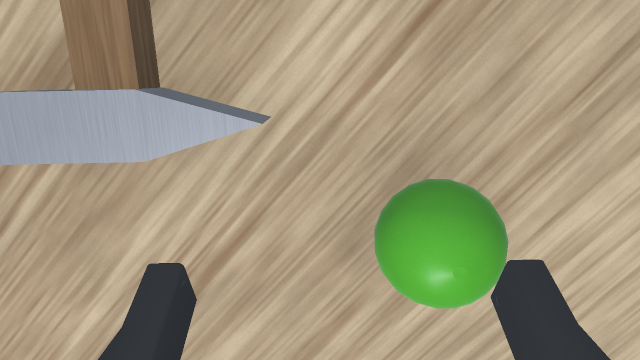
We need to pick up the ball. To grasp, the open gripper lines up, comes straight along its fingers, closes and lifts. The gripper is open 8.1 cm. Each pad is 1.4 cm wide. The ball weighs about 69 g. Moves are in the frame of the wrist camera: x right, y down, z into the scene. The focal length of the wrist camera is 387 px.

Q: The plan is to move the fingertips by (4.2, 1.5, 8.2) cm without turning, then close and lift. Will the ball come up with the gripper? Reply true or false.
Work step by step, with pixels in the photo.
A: Open fingertips: (335, 268) and (505, 267)
Their height above the table: 3.4 cm
Way in: clear.
The fingers overlap it by 2.2 cm from their tips.
Width at the pads: 5.6 cm
Once gripped, the pads press on it about 20° from head-on.
Weight: about 69 g
Center of mass: (437, 241)
The pads can hold that.
Answer: true
